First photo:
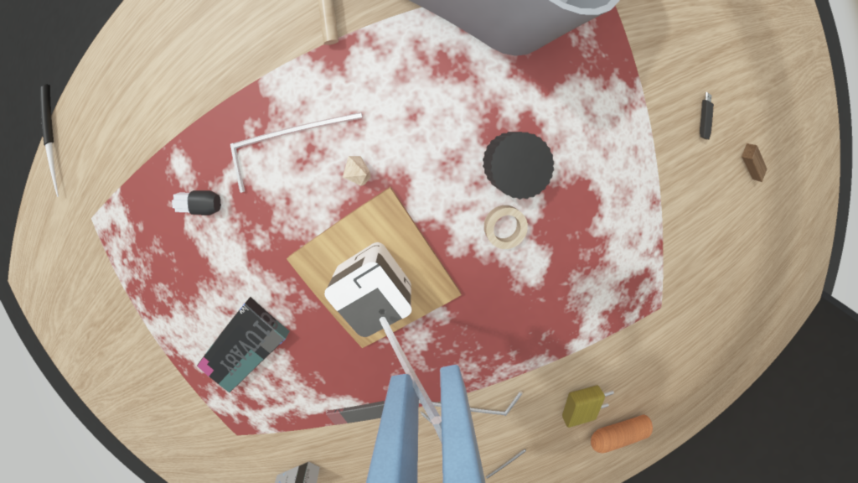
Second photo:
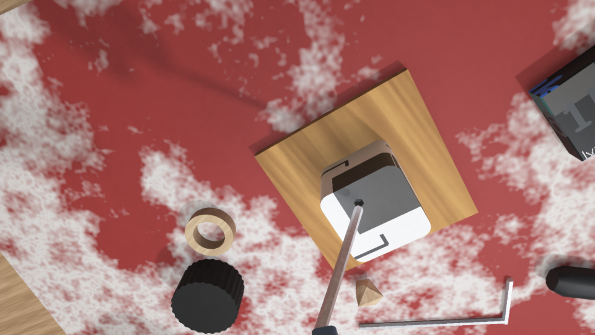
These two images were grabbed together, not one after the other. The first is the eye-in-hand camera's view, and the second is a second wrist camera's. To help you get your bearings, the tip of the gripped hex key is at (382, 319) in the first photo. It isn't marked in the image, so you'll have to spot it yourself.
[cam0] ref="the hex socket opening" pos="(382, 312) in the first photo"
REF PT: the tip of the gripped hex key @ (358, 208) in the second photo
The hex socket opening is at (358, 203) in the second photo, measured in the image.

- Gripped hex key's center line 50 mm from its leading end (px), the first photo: (408, 369)
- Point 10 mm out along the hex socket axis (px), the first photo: (380, 322)
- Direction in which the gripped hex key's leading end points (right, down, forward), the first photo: [-0.32, -0.15, 0.93]
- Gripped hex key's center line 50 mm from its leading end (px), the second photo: (324, 316)
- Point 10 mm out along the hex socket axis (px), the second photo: (361, 216)
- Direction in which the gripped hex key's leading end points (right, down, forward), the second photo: [0.32, -0.54, 0.78]
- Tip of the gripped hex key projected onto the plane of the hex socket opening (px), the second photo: (357, 201)
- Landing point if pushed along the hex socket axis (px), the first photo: (383, 313)
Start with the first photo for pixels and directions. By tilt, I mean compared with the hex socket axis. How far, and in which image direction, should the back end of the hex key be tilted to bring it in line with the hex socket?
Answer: 14° to the left
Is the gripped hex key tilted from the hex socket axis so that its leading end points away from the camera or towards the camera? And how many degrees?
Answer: Away, 13°
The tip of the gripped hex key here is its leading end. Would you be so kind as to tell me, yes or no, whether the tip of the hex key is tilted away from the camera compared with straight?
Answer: Yes
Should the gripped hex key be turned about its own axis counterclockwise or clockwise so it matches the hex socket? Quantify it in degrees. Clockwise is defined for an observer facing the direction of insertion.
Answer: Can't tell exactly from this view: probably between 7° clockwise and 23° counterclockwise. I'd look again from closer, or from another side.
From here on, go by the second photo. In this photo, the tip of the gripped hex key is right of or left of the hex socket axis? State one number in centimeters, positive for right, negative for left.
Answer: -0.04
